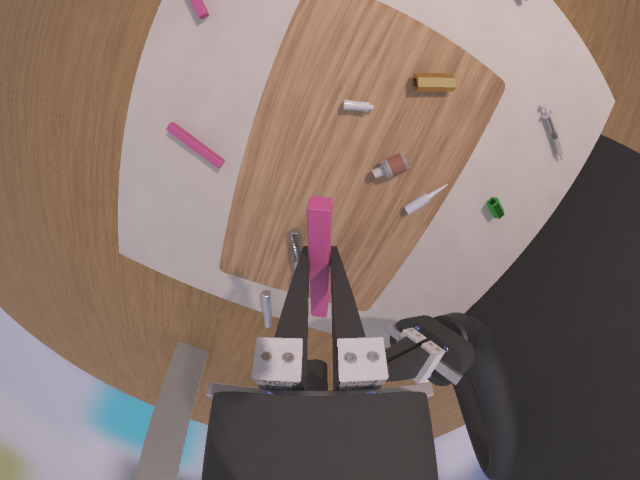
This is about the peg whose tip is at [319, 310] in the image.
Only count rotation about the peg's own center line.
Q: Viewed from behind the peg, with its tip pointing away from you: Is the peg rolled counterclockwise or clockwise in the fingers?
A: Clockwise
